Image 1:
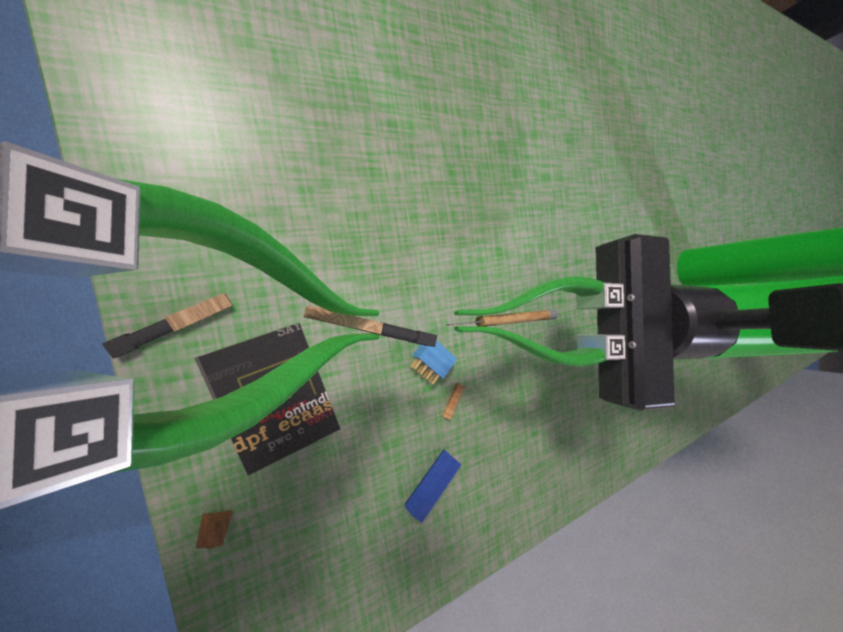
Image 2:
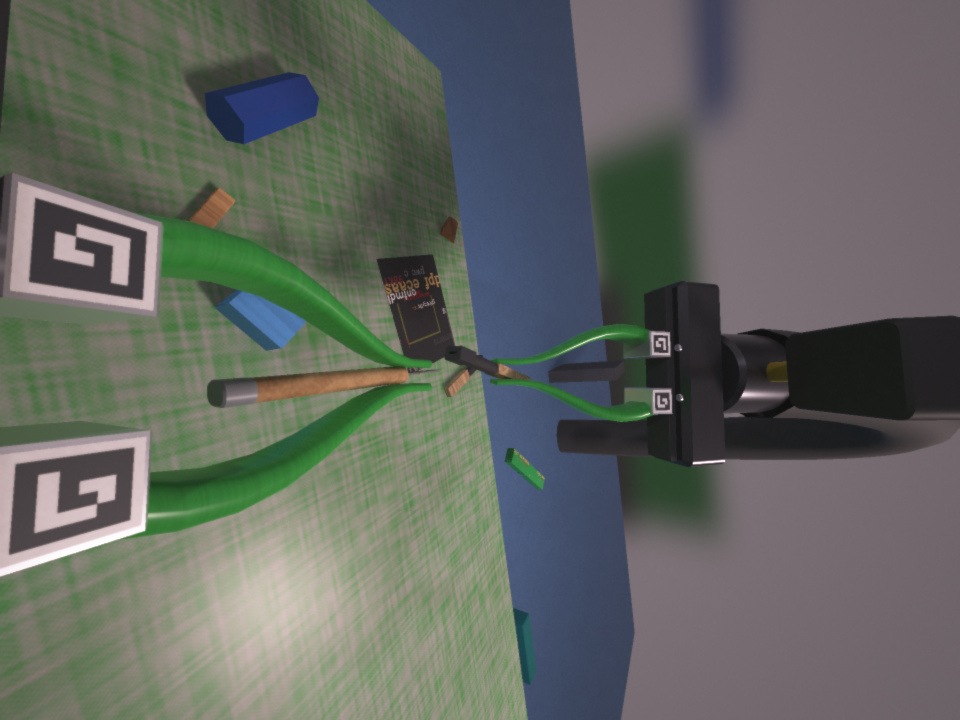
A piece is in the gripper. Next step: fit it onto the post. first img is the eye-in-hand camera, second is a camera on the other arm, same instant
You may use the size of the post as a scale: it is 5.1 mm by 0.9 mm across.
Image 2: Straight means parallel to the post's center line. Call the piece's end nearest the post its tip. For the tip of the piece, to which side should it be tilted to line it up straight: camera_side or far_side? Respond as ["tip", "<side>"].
["tip", "camera_side"]
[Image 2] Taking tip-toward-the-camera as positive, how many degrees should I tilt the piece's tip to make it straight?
5 degrees
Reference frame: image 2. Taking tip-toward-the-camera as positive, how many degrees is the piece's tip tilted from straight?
-5 degrees
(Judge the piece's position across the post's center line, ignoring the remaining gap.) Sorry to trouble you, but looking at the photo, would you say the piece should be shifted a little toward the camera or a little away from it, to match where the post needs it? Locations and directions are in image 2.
away
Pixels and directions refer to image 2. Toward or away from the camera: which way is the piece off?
Toward the camera
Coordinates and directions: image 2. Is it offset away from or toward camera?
Toward
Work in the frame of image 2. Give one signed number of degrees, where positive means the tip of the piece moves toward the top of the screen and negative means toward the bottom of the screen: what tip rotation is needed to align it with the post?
-18
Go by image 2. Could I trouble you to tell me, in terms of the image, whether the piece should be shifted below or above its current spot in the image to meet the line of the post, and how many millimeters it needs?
Below, 8.6 mm
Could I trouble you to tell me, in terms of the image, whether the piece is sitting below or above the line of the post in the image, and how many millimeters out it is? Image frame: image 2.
Above, 8.6 mm
